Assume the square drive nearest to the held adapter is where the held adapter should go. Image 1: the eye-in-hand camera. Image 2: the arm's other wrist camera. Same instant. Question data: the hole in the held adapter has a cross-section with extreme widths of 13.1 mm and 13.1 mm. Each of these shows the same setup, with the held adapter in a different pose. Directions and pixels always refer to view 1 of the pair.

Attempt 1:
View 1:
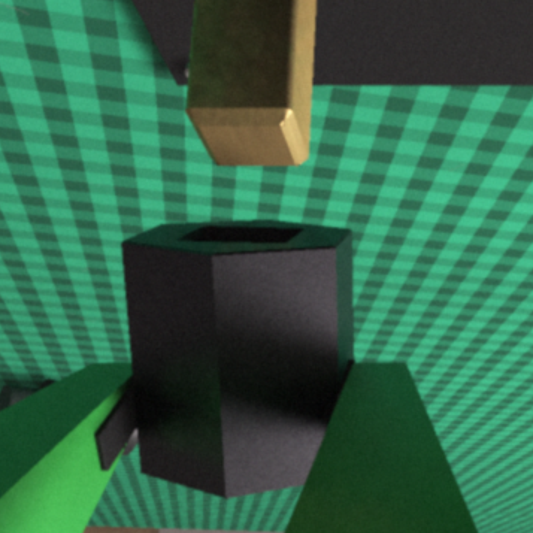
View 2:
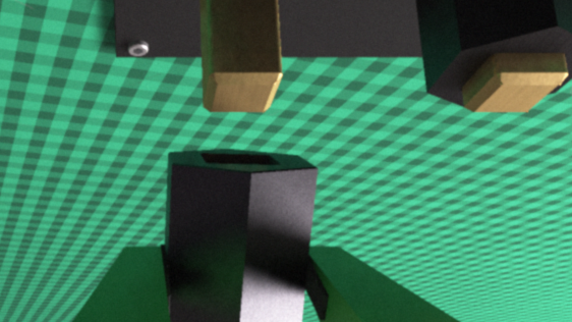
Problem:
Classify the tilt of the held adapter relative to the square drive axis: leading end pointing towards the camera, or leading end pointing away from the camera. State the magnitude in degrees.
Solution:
32 deg towards

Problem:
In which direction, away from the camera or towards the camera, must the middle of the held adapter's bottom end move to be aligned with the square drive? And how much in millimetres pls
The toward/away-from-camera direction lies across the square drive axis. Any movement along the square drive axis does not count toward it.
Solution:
1.9 mm towards

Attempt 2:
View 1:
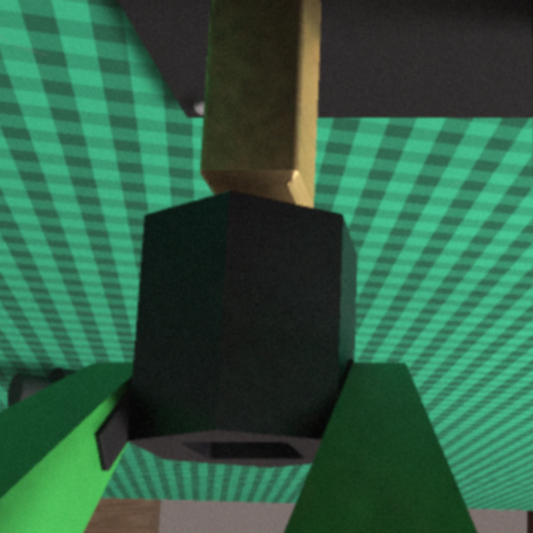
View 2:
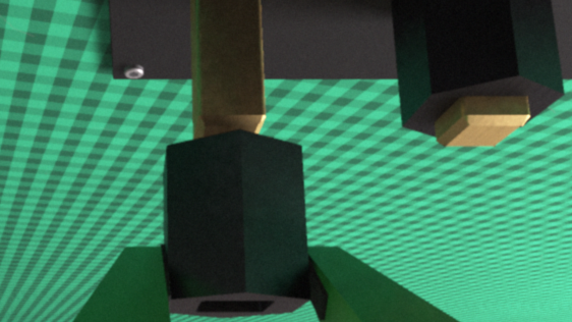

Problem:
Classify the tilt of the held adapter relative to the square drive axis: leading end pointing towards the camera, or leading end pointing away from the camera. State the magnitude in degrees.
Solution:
0 deg

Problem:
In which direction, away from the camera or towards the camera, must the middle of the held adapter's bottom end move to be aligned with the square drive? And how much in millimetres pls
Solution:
0.0 mm

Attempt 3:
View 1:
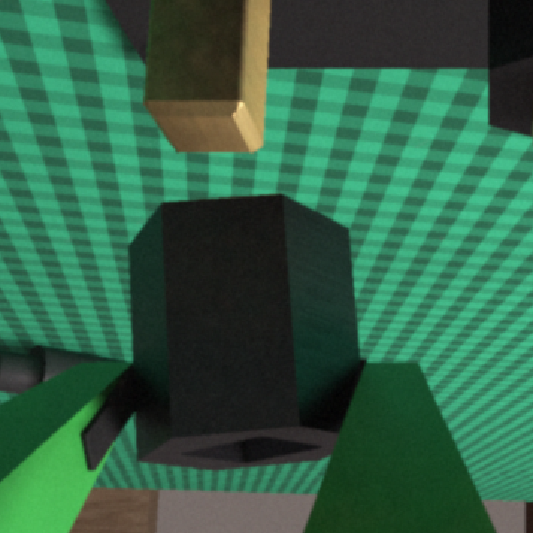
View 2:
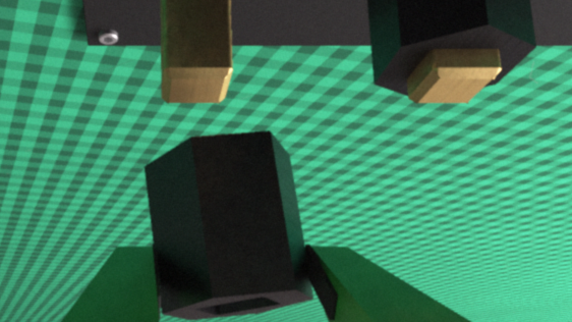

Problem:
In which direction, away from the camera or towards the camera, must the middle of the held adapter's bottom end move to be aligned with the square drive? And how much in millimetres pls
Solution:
2.4 mm towards

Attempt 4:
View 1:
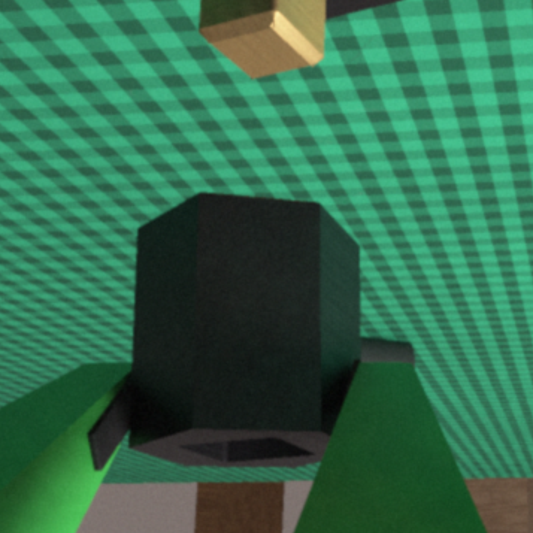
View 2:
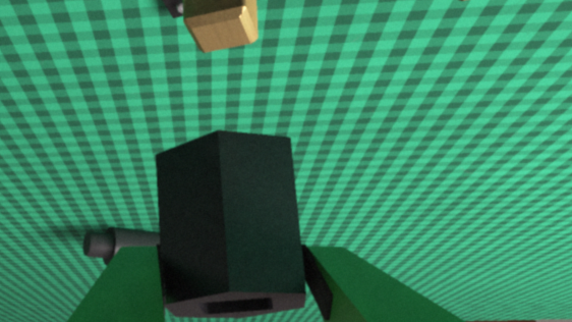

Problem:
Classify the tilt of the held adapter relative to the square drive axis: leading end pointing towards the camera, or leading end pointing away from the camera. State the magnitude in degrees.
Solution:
1 deg away

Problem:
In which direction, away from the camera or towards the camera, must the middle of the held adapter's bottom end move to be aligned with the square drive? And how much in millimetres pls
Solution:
0.1 mm away
